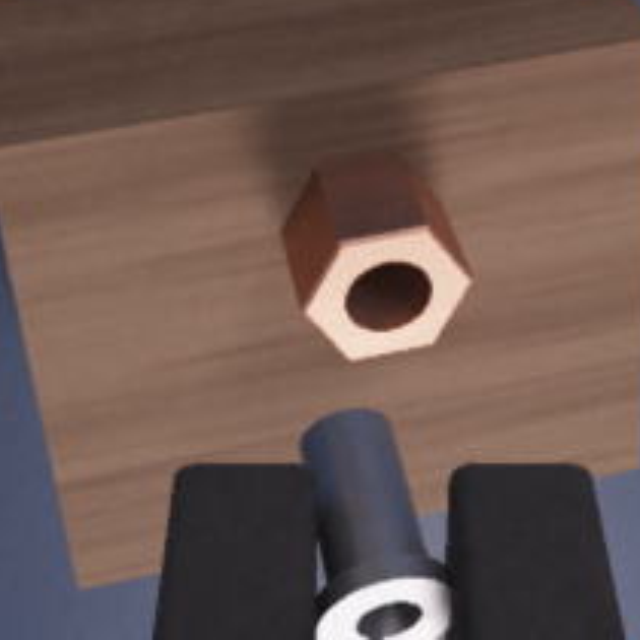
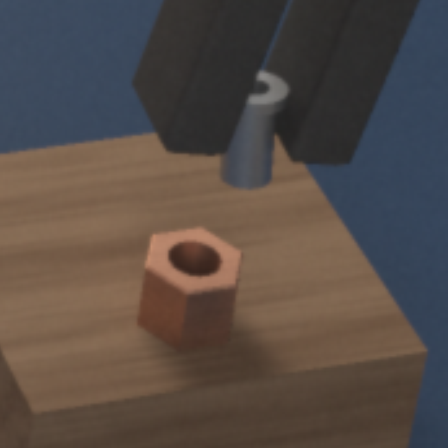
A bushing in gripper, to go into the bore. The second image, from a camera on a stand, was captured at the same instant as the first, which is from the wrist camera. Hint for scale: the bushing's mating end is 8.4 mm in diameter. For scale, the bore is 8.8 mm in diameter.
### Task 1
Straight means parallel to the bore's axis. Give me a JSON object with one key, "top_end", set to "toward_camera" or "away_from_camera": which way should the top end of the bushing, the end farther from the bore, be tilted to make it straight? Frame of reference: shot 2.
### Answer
{"top_end": "toward_camera"}

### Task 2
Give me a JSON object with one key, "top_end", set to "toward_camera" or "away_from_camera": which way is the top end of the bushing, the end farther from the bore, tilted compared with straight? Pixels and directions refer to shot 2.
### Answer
{"top_end": "away_from_camera"}

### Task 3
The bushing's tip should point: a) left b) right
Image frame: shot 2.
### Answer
a

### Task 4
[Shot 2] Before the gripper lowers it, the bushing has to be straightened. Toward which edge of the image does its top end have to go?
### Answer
Right

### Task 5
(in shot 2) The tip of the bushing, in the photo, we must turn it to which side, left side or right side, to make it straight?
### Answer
left

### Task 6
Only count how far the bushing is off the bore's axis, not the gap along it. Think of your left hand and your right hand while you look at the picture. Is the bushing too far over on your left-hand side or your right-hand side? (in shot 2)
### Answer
It's too far over on the right-hand side.

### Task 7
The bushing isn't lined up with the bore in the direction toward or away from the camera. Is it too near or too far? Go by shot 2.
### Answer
Too far
